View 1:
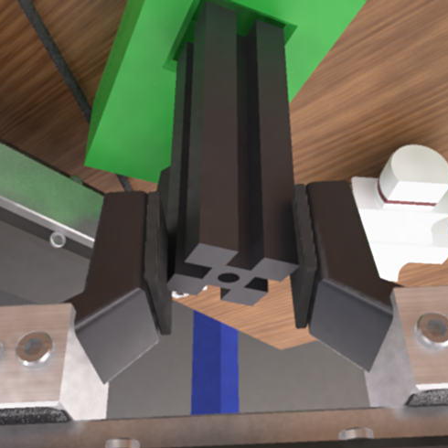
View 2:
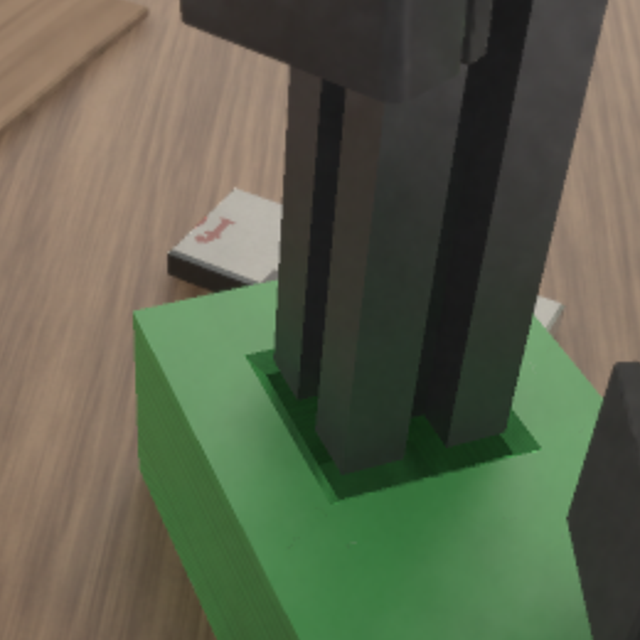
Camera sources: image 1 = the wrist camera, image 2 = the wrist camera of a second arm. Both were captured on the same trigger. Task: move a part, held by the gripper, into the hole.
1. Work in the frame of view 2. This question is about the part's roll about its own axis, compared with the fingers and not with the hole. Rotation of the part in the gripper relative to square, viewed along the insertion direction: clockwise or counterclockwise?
Clockwise

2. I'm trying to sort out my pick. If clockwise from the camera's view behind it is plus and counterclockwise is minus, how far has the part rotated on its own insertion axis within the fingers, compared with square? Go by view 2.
26°

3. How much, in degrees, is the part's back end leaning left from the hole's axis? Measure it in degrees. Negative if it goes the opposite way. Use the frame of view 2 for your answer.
0

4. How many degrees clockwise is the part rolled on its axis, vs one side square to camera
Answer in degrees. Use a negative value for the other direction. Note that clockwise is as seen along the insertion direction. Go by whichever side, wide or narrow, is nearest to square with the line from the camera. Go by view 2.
-31

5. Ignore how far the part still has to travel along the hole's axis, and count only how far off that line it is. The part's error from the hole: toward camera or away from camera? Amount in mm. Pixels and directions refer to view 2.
Away from camera, 0.6 mm.

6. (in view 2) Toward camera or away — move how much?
0.6 mm toward the camera.

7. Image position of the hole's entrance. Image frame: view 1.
[227, 48]

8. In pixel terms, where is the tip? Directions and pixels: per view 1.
[228, 46]

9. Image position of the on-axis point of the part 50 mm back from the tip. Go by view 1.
[228, 216]

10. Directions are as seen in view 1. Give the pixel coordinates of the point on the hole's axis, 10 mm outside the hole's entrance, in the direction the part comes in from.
[227, 77]

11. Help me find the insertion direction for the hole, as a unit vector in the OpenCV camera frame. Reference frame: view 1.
[0.00, -0.87, 0.50]

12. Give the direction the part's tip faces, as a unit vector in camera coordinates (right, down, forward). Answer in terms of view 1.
[0.01, -0.87, 0.50]

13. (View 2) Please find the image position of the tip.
[386, 395]

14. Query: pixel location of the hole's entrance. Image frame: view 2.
[388, 400]

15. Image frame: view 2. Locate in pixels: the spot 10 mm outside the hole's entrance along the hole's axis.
[399, 333]

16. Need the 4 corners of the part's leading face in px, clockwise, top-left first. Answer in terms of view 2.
[273, 360], [426, 323], [505, 432], [341, 475]

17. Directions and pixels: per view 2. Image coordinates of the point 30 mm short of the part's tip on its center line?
[418, 169]

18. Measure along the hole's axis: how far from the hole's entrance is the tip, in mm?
0.2 mm

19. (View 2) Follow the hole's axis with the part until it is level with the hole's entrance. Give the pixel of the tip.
[386, 396]

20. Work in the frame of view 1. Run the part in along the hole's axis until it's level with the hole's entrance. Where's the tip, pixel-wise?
[228, 46]
